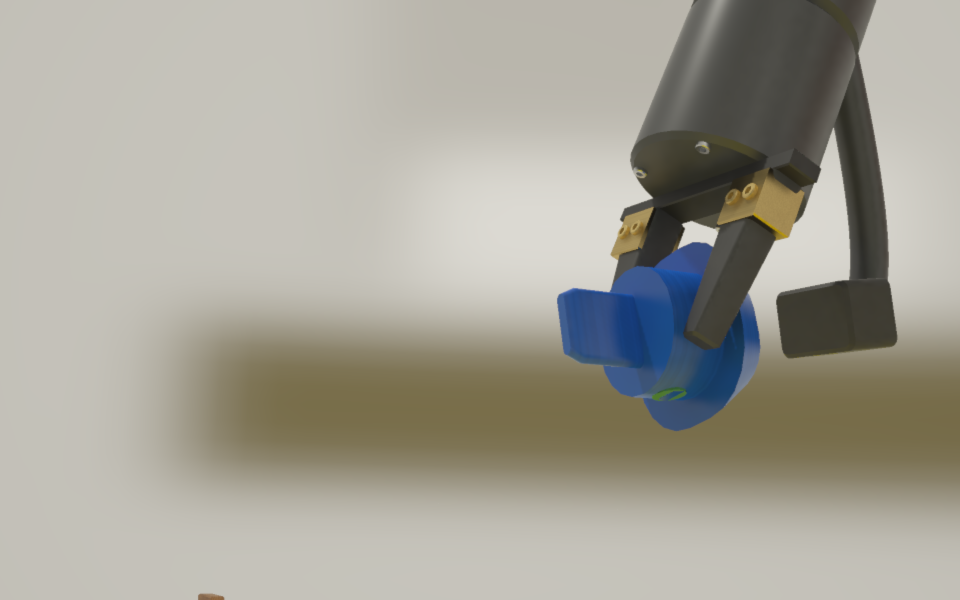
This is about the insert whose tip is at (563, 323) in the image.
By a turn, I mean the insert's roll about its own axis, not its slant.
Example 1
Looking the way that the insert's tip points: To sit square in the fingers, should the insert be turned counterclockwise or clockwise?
Counterclockwise
